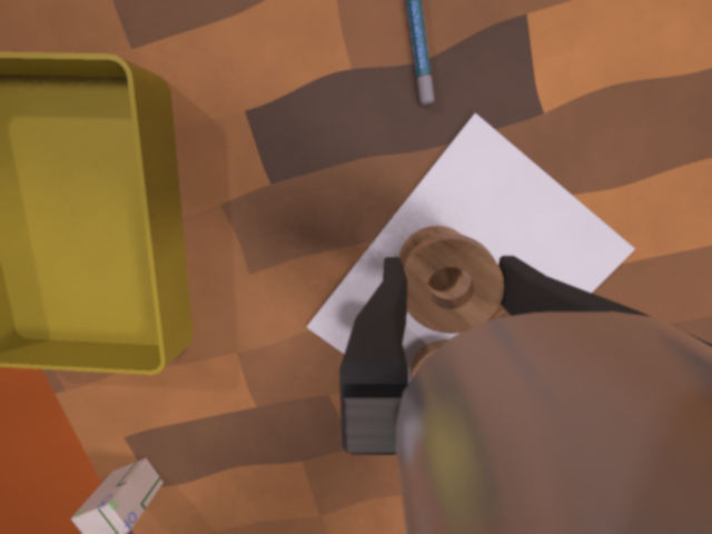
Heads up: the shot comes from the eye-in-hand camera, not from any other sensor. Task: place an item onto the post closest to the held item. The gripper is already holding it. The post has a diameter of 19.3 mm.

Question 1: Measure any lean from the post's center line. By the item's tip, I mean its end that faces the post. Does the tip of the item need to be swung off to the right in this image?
No.
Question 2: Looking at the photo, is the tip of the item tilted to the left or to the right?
To the right.
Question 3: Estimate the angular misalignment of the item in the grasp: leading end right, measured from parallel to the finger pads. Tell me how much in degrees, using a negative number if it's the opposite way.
10
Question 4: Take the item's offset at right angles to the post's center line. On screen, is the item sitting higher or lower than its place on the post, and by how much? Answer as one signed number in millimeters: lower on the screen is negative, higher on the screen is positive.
+2.3 mm
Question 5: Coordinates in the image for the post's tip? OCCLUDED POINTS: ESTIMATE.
(444, 275)
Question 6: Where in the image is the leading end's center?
(448, 279)
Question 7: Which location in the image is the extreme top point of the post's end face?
(445, 261)
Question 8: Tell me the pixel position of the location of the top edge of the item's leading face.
(452, 233)
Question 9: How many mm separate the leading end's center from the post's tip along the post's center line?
14.7 mm
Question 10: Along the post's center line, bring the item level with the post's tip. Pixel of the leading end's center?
(443, 271)
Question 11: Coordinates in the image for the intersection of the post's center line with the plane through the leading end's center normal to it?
(450, 284)
